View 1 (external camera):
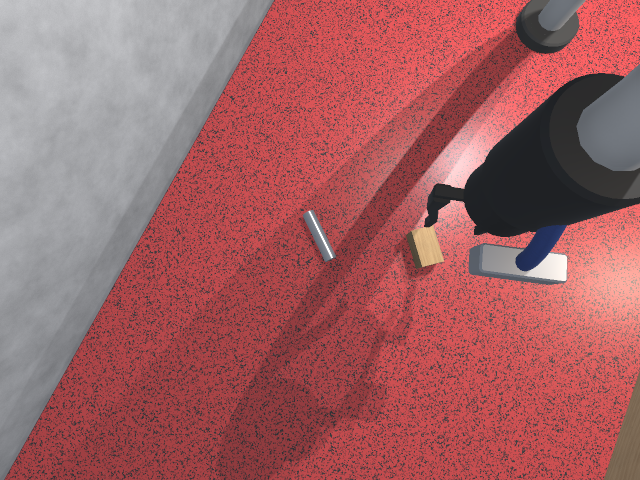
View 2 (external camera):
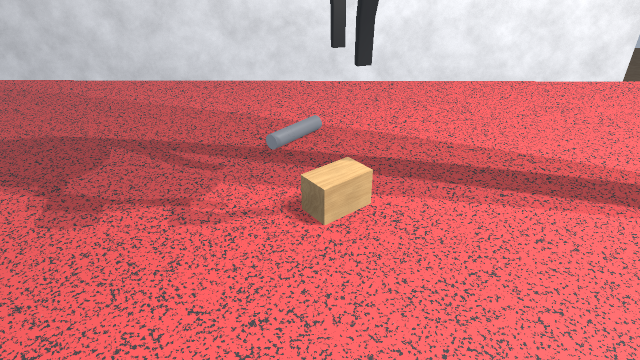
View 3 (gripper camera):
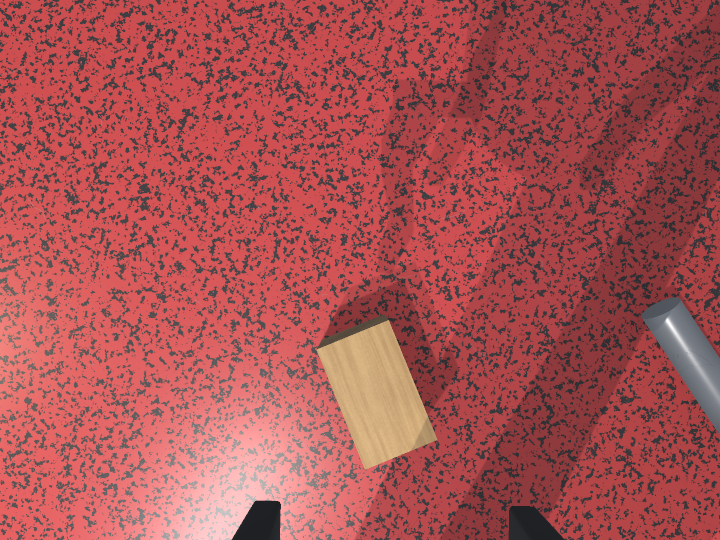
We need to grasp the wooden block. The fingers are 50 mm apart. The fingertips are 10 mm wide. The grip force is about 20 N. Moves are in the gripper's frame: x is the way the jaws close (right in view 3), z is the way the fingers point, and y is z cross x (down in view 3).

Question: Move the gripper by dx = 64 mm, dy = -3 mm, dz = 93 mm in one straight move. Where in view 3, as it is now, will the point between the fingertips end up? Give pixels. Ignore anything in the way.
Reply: [537, 411]

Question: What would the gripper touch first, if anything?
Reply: Nothing

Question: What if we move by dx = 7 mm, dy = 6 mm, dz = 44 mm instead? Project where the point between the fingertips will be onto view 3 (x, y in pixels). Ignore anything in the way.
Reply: [405, 478]

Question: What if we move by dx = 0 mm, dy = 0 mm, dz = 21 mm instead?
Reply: [387, 489]
